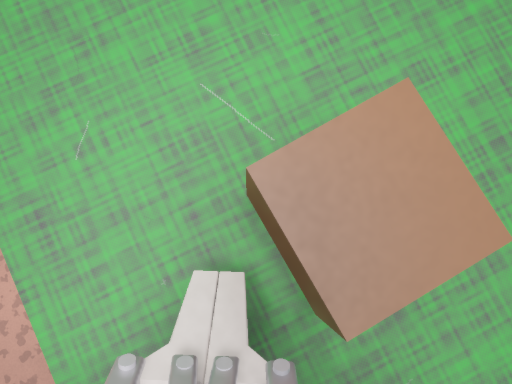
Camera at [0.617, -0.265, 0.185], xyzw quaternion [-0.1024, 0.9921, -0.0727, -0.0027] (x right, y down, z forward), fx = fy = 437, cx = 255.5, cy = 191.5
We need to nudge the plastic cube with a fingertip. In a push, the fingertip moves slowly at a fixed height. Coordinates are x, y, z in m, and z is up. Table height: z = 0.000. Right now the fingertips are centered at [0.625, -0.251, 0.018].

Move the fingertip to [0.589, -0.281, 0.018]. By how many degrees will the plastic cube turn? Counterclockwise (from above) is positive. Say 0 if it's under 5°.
0

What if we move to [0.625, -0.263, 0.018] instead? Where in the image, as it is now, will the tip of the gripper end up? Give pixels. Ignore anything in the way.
[226, 257]

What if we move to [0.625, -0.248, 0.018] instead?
[217, 297]

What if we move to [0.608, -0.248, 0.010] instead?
[262, 304]
